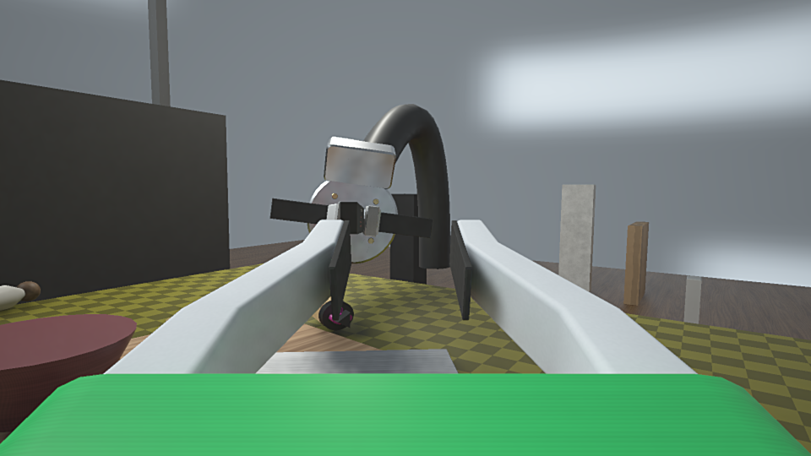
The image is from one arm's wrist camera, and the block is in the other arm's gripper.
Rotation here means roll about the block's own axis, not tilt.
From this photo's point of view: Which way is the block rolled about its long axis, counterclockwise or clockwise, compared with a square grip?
Counterclockwise
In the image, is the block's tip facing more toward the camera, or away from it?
Toward
